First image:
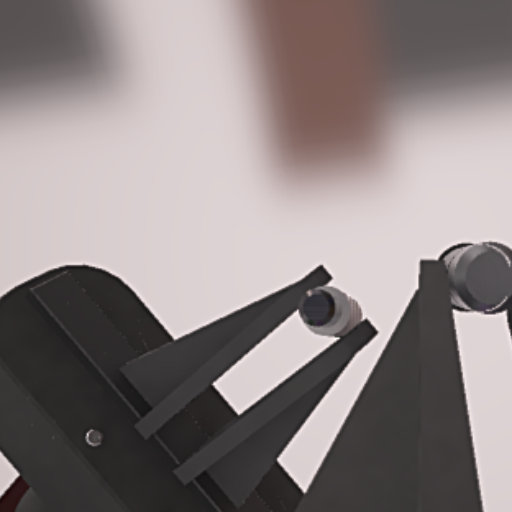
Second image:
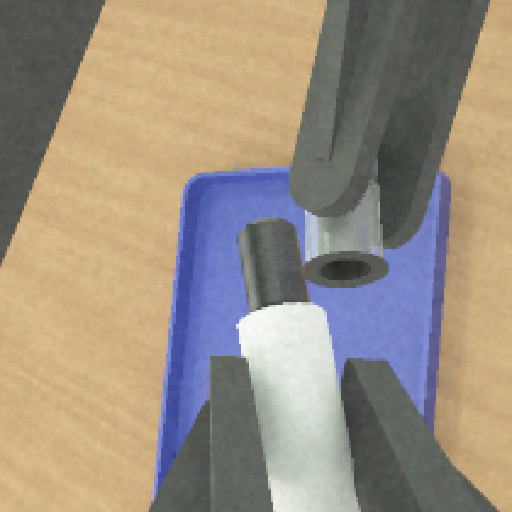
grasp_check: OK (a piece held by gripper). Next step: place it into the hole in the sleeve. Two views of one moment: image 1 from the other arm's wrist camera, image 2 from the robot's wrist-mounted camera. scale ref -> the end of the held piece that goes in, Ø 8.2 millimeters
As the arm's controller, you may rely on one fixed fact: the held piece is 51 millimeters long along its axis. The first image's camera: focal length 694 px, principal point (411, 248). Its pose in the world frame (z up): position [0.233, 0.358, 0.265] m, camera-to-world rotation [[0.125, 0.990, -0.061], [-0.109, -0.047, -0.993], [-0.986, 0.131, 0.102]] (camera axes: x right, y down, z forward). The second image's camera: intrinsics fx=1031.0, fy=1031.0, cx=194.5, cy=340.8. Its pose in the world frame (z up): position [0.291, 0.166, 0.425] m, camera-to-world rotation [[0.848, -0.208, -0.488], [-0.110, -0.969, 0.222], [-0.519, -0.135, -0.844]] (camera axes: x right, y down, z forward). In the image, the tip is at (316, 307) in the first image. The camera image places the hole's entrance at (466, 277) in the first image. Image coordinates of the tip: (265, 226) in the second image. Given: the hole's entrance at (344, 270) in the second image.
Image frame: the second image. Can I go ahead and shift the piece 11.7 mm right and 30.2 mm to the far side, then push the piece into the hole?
Not yet. Swing the piece's tail end 8 degrees left, pivoting on its tip. Then make that move, and guide it straight in.
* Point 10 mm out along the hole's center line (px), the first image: (459, 277)
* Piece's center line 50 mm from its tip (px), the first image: (344, 317)
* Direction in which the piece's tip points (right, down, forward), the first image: [-0.02, -0.14, -0.99]
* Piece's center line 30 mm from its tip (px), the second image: (301, 436)
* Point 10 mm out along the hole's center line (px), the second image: (347, 326)
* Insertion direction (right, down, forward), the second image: [0.01, -0.93, 0.36]
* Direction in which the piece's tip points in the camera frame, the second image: [-0.13, -0.93, 0.34]
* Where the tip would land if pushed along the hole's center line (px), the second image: (265, 182)
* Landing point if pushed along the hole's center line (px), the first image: (314, 308)
